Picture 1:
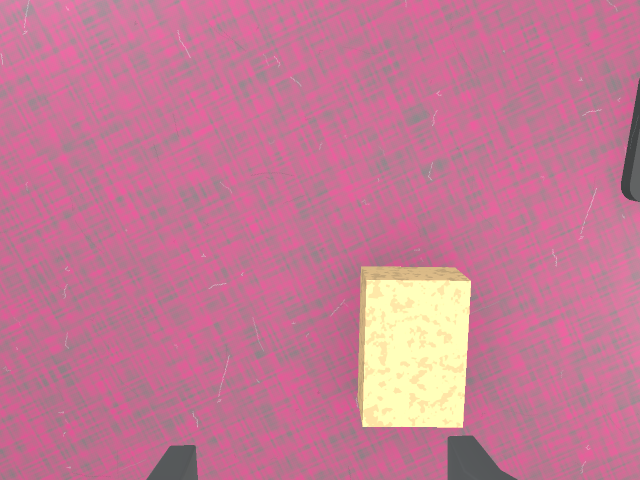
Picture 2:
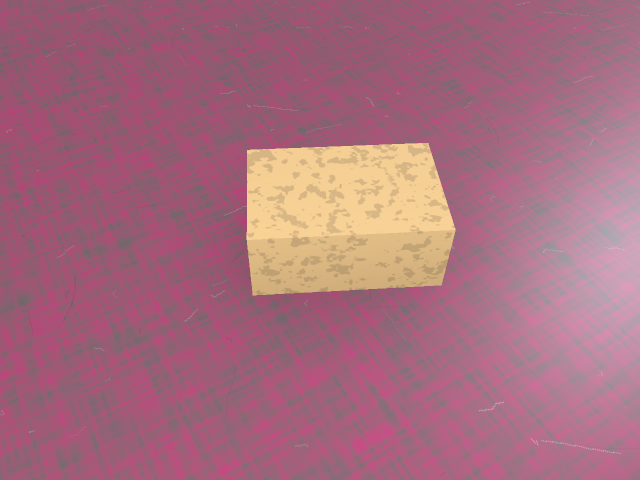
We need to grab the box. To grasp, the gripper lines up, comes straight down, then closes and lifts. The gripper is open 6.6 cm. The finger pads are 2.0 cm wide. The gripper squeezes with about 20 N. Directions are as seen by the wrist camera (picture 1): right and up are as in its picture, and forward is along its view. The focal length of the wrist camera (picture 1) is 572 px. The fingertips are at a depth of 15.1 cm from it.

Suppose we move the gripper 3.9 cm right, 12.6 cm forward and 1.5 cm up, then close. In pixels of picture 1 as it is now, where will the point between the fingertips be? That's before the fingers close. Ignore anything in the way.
[402, 337]

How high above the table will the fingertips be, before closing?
1.3 cm

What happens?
It's held firmly, and lifts cleanly.
